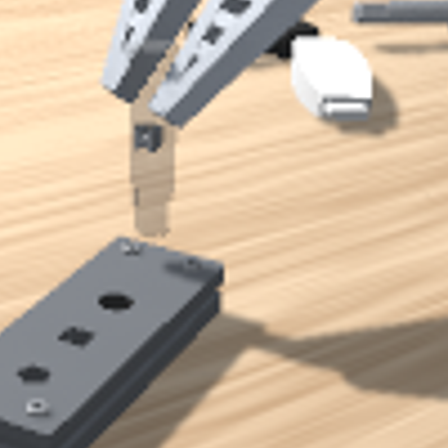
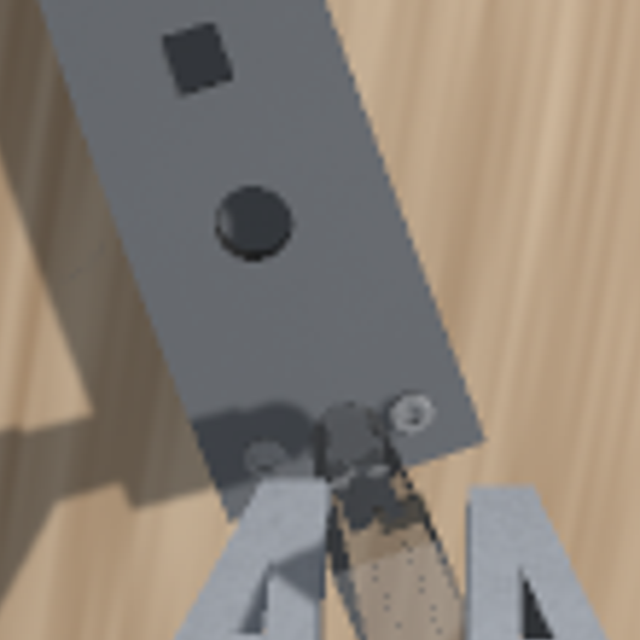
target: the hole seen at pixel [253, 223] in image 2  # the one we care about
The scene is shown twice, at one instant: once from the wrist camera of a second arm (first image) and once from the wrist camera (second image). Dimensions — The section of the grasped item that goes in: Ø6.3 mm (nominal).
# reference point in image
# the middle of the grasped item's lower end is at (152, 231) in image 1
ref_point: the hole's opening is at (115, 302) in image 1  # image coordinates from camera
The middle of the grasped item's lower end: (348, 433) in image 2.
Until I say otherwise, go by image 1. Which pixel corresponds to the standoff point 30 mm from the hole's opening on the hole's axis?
(124, 162)
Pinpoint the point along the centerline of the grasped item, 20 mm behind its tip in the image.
(153, 140)
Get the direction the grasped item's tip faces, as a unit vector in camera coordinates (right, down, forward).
[0.01, 0.96, 0.28]
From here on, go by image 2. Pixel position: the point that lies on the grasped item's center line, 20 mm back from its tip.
(373, 510)
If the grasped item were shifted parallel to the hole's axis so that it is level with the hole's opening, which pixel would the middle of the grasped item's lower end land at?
(347, 412)
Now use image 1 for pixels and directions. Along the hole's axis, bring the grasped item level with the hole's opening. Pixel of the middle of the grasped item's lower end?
(150, 260)
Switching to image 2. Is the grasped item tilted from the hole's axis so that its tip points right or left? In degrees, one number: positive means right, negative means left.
-4
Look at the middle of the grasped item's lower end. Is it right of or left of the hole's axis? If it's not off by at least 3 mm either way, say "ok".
Right
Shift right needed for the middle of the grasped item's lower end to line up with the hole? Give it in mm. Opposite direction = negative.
-8.5
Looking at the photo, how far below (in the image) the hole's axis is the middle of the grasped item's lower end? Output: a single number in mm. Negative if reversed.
18.5
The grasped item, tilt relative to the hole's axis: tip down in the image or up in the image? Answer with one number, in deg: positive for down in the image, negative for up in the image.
0
